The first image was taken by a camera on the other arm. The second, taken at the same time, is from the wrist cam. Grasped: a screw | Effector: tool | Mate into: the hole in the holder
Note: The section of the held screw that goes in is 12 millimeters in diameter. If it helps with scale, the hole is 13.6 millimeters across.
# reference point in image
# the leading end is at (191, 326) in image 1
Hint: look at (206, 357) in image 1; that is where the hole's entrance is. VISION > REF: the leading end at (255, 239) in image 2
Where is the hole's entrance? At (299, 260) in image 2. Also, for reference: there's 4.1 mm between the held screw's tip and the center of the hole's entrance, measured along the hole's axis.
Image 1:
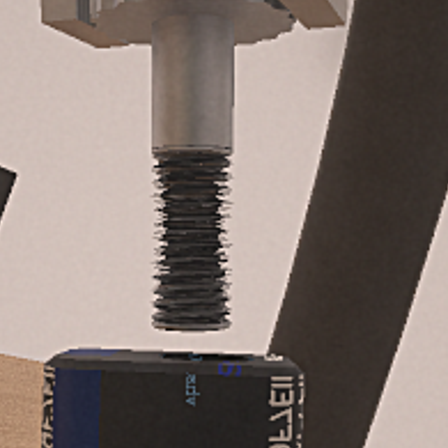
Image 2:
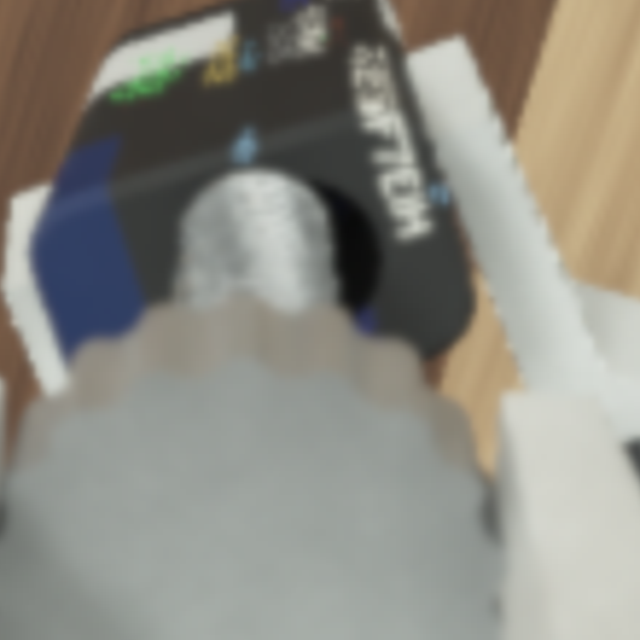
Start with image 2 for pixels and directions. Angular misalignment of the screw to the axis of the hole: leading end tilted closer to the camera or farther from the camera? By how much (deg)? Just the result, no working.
closer, 5°
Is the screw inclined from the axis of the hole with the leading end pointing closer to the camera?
yes
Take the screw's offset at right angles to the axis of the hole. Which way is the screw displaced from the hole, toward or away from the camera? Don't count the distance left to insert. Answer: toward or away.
toward
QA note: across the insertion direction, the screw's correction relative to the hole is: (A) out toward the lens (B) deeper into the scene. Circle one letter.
B
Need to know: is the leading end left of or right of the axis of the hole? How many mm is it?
left, 3.5 mm
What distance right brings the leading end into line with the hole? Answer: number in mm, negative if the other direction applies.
3.5
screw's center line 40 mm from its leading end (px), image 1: (192, 44)
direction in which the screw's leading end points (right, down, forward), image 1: [-0.01, 0.99, 0.10]
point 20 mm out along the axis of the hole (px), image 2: (301, 347)
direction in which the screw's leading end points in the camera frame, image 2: [0.00, -0.26, 0.96]
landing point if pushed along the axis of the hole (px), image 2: (256, 224)
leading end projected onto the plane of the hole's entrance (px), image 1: (190, 354)
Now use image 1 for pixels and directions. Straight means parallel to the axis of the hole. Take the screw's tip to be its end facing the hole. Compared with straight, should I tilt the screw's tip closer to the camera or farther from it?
Closer to the camera.
